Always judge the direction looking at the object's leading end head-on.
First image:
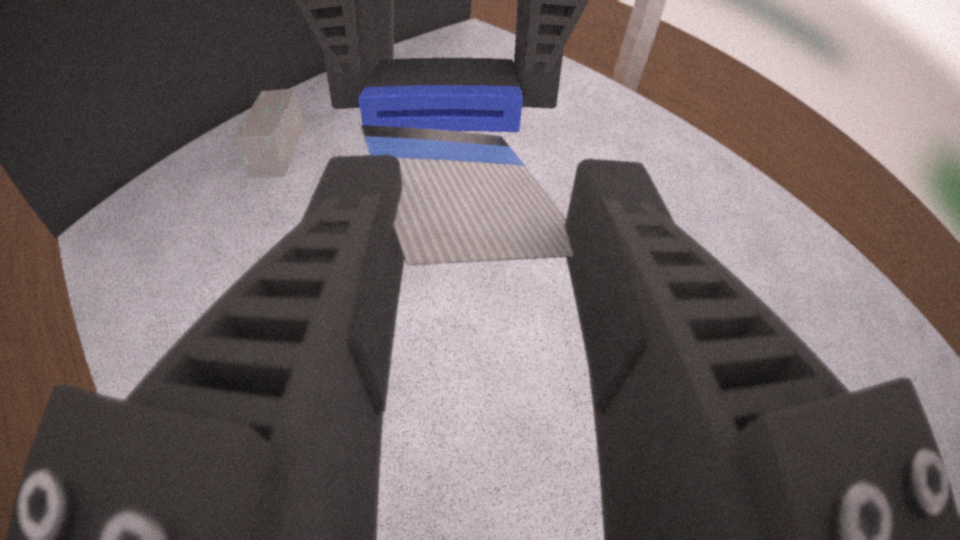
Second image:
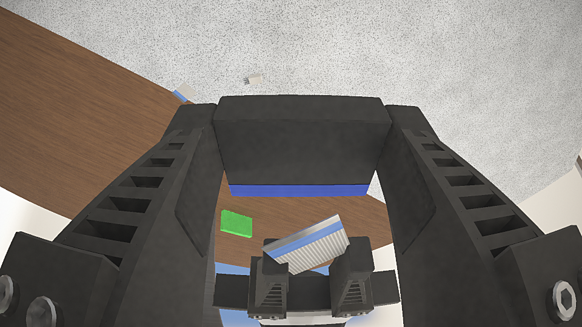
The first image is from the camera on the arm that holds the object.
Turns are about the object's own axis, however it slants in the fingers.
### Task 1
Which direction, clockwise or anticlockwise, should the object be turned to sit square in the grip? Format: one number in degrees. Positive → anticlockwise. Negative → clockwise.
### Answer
-17
